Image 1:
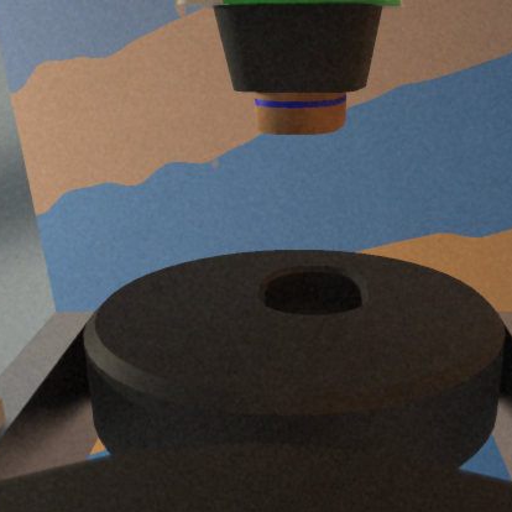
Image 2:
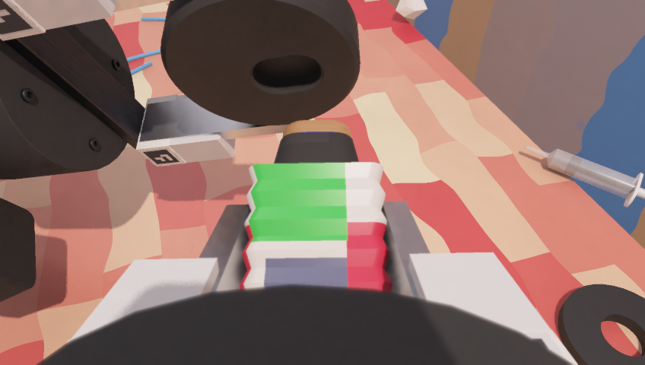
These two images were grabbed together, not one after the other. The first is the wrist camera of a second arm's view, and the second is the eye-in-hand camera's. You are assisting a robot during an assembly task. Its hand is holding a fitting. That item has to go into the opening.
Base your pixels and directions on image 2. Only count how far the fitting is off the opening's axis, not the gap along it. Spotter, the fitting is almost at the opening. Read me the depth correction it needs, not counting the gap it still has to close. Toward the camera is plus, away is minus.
-5.1 mm

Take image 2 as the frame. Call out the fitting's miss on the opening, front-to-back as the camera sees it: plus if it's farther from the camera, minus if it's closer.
-5.1 mm

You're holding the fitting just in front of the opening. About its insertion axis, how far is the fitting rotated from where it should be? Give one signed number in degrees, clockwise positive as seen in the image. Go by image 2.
+12°

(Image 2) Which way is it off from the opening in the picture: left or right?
Right

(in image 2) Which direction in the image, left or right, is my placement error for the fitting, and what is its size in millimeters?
Right, 10.4 mm
